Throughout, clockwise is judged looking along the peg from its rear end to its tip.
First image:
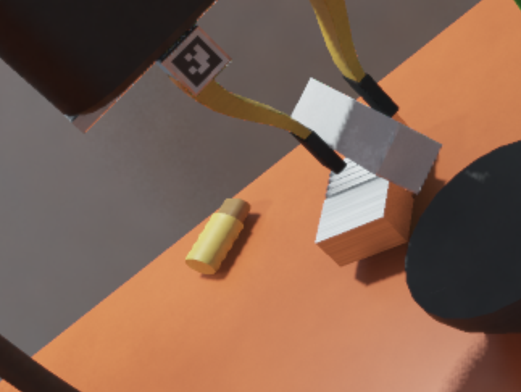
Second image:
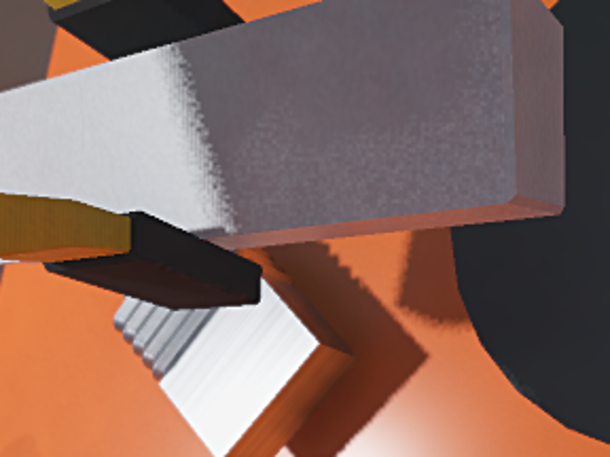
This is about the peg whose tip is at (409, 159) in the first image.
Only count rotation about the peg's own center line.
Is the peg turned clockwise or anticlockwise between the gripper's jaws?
clockwise

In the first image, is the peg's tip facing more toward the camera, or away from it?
toward
